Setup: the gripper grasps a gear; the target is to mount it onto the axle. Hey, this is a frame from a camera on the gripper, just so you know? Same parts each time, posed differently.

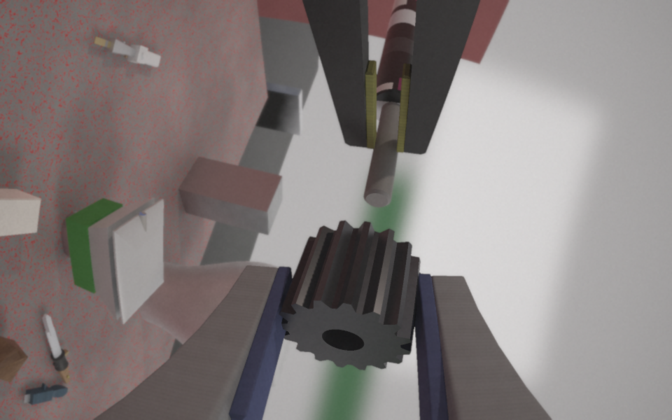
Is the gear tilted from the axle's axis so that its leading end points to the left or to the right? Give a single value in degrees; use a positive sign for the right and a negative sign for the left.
1.5
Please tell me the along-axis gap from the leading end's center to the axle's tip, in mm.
21.8 mm

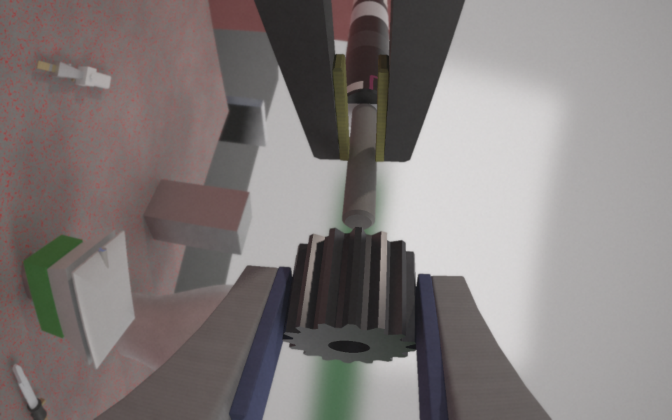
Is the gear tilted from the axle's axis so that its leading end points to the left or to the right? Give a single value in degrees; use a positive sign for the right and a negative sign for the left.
0.0
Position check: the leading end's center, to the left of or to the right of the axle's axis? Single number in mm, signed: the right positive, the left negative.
0.0
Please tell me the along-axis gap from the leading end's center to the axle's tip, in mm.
8.7 mm

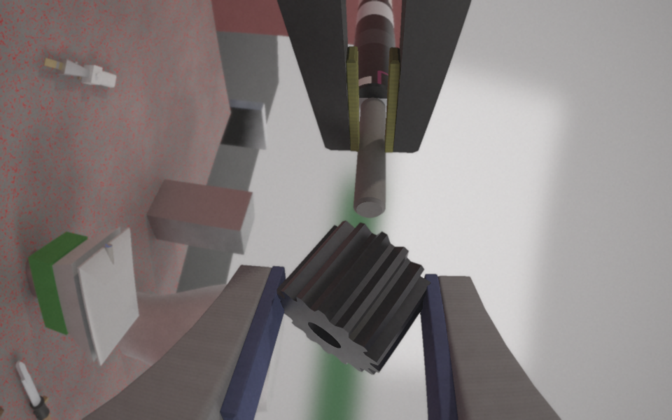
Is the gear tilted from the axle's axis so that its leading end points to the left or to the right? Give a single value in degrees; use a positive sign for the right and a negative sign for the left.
31.2
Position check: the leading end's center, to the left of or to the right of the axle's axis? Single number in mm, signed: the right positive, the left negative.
2.2
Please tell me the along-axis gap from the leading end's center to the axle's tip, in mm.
12.9 mm

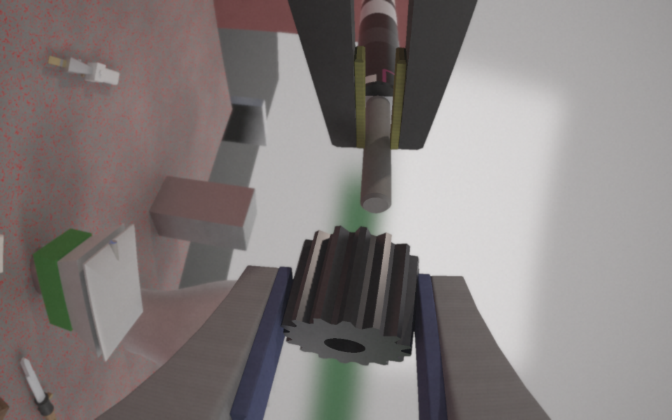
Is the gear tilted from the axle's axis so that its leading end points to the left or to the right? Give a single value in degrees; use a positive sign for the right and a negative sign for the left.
5.3
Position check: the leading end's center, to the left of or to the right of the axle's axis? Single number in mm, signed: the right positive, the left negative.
-2.6
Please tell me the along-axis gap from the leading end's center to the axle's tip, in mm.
14.2 mm

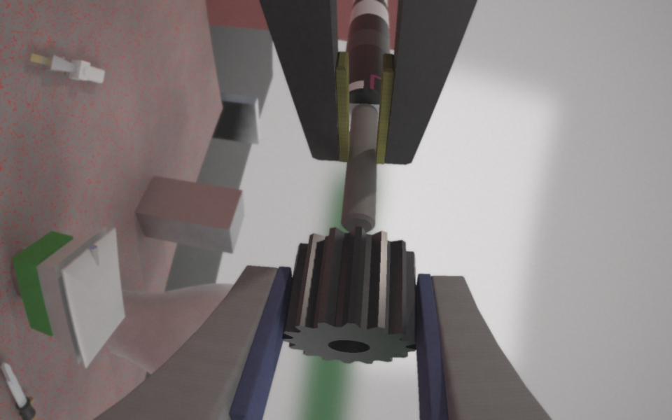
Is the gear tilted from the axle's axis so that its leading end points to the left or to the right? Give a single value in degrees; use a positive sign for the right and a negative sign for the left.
0.2
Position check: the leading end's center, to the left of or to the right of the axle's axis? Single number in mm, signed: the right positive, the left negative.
0.1
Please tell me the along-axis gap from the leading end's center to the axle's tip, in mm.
6.8 mm

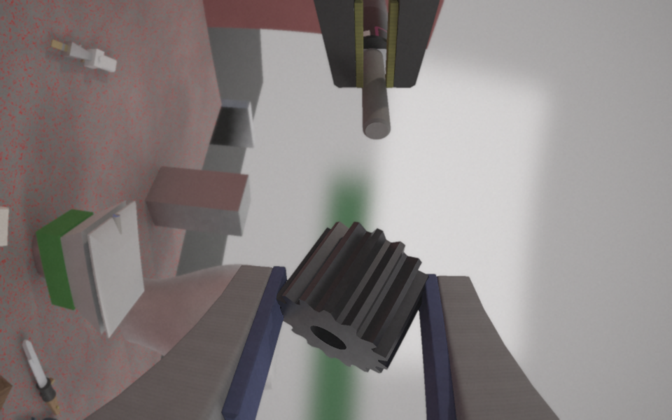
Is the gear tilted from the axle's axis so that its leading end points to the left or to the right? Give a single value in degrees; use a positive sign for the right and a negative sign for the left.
27.5
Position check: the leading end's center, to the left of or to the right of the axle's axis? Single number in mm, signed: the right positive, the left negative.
-1.5
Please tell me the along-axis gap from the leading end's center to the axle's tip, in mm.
33.0 mm

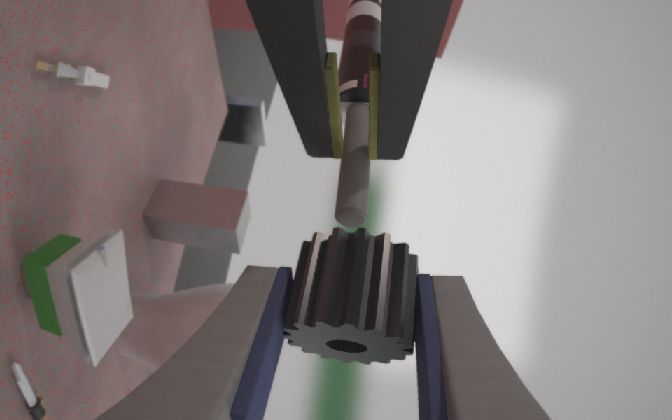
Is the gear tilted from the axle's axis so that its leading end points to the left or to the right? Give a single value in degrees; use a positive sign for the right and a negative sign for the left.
3.5
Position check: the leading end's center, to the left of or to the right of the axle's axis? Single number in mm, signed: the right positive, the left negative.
2.1
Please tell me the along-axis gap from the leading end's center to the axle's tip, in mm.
9.4 mm

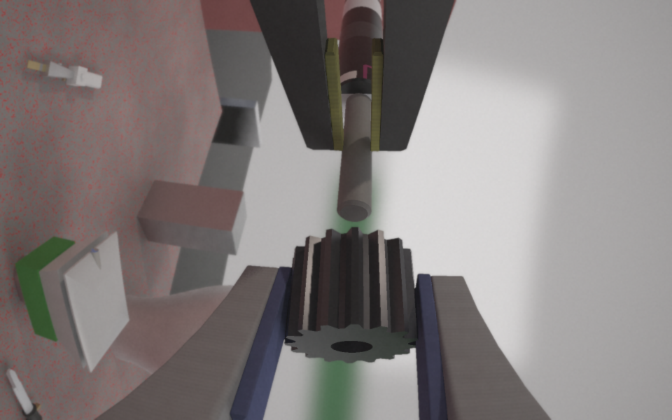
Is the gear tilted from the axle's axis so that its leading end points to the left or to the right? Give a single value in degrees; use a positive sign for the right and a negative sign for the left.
-2.3
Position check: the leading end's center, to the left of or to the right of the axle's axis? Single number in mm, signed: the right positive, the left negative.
0.2
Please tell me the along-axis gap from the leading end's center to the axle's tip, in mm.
8.3 mm
